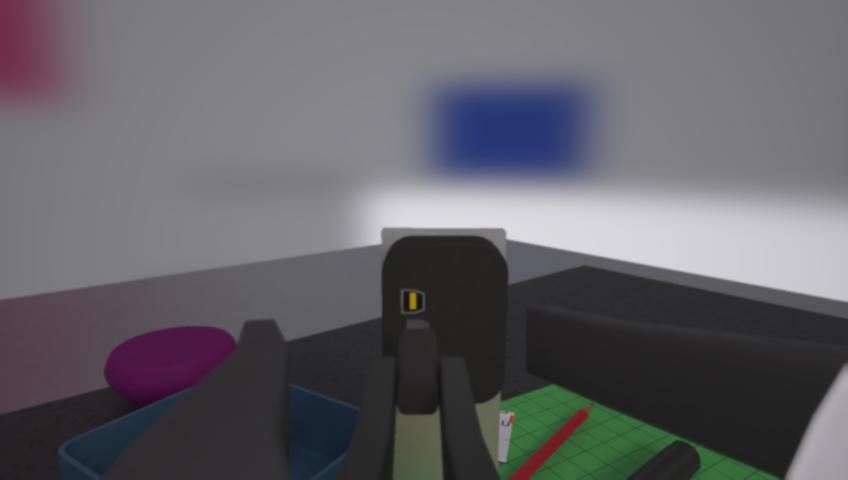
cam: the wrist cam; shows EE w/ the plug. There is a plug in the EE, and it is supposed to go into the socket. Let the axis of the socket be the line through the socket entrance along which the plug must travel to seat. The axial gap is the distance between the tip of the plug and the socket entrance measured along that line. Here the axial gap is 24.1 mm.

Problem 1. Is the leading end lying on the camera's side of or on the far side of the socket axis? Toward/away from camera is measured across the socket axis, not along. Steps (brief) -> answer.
Leading end at (417, 330), socket at (412, 301)
Gap along the axis ≈ 24.1 mm
Pushed straight in, it lands at (418, 308)
Its miss has a component of 5.9 px away from the camera
Scale that way ≈ 2.48 px/mm
Offset = 5.9 / 2.48 = 2.4 mm
=> far side
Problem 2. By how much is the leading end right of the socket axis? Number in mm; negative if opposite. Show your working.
Leading end at (417, 330), socket at (412, 301)
Gap along the axis ≈ 24.1 mm
Pushed straight in, it lands at (418, 308)
Its miss has a component of 6.5 px right
Scale that way ≈ 2.59 px/mm
Offset = 6.5 / 2.59 = 2.5 mm
=> +2.5
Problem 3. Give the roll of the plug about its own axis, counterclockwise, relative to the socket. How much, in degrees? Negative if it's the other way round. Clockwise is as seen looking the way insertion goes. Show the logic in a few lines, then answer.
Across its leading end, its midline runs from (407, 330) to (428, 330)
Matched to the socket, that would run from (407, 330) to (428, 330)
So it's rolled about 0°
=> 0
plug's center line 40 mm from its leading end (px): (417, 386)
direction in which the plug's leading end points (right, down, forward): [0.00, -0.21, 0.98]
